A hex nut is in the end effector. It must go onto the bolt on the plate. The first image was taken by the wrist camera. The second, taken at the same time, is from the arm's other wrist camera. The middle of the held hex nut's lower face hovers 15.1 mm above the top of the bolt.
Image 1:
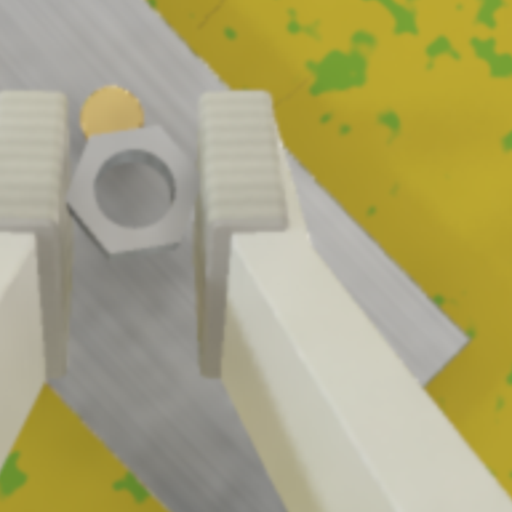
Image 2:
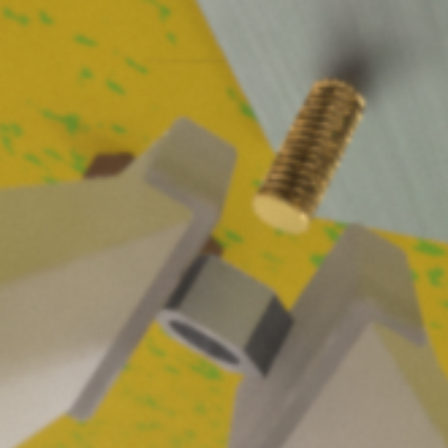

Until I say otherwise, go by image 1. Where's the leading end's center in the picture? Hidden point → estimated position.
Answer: (132, 199)
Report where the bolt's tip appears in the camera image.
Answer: (111, 116)
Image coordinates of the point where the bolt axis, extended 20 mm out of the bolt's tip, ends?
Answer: (108, 95)
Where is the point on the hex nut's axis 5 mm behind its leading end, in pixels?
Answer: (134, 191)
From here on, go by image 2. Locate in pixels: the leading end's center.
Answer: (237, 286)
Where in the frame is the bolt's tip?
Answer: (279, 215)
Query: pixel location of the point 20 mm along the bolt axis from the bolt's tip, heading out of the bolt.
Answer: (207, 359)
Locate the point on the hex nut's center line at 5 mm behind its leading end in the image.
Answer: (212, 327)
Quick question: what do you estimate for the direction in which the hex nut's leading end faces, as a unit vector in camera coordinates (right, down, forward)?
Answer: [0.47, -0.77, 0.44]
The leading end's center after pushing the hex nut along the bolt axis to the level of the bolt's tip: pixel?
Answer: (293, 174)
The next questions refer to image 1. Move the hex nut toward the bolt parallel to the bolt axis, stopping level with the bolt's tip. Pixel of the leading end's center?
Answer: (132, 205)
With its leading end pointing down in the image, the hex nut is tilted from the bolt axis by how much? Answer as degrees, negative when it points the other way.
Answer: 7
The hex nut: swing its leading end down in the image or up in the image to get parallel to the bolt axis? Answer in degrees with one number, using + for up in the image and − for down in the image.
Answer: 7
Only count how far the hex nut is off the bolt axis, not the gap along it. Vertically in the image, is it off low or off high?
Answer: Low
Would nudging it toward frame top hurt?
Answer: No
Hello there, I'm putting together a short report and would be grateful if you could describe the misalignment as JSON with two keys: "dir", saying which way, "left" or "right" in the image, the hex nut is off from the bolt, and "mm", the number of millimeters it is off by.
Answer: {"dir": "right", "mm": 2.5}
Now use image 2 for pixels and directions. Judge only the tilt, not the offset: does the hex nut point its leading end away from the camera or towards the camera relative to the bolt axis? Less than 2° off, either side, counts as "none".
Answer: towards
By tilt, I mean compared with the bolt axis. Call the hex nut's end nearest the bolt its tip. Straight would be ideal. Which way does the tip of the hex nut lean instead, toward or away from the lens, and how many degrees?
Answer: Toward the lens, 7°
